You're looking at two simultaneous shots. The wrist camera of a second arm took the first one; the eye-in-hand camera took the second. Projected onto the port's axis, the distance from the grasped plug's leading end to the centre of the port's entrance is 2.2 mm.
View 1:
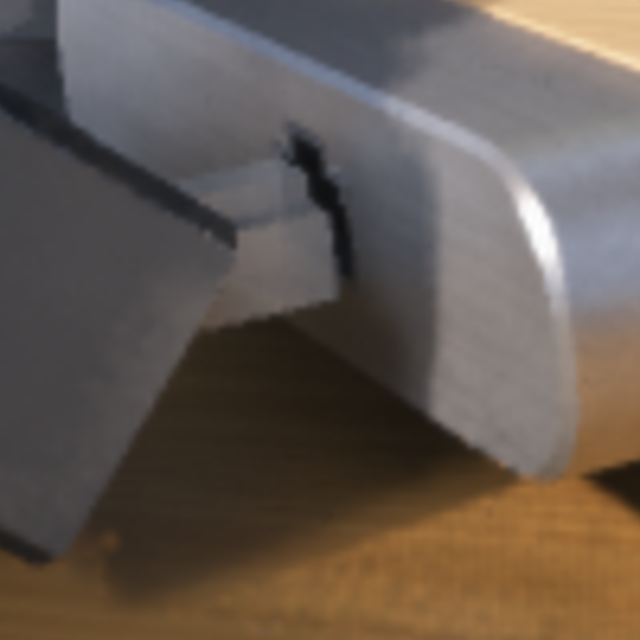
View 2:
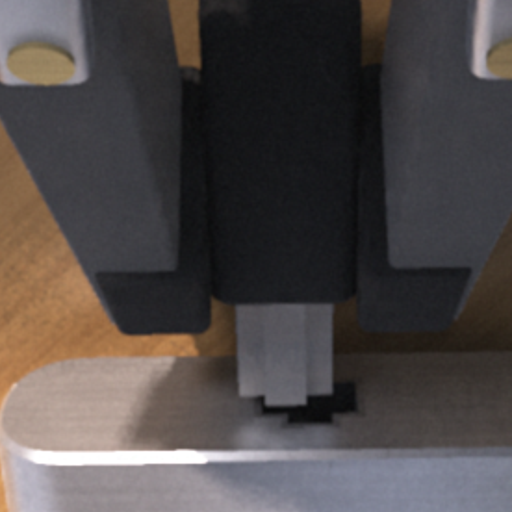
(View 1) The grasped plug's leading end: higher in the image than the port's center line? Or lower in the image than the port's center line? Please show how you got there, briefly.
Tip at (304, 235), port at (314, 214)
Gap along the axis ≈ 2.2 mm
Pushed straight in, it lands at (331, 229)
Its miss has a component of 17.9 px down in the image
Scale that way ≈ 13.48 px/mm
Offset = 17.9 / 13.48 = 1.3 mm
Answer: Lower
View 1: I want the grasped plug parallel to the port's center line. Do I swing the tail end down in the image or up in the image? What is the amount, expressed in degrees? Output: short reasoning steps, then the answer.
Tip at (304, 235)
10 mm back along its center line: (179, 264)
If it were straight, that would be at (179, 264)
The difference has a component of 0.0 px up in the image
At about 13.78 px/mm, that's 0.0 / 13.78 = 0.0 mm
Its tail end leans asin(0.0 / 10) = 0° that way
Answer: 0°
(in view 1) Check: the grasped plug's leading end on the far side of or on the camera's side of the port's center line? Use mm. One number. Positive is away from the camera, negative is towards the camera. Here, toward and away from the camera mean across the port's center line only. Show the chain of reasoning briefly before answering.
View 1: tip at (304, 235), port at (314, 214)
View 2: tip at (285, 381), port at (309, 397)
Let g be the gap along the axis, d the offset away from view 1's camera, and s the offset downward in view 1
s ≈ 1.3 mm
In view 1 it looks 1.1 mm out along the axis: 0.94 g + 0.35 d = 1.1
In view 2 it looks -3.1 mm across the axis (right is positive): 0.94 d - 0.33 s = -3.1
Solving: g = 2.2 mm, d = -2.8 mm
Answer: -2.8
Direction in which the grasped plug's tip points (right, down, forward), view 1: [0.94, -0.18, 0.30]
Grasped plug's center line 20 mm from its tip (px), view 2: (283, 241)
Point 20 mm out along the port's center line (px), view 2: (309, 259)
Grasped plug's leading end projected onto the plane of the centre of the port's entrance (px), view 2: (285, 396)
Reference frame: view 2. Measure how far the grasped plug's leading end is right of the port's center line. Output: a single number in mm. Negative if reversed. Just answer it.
-3.1
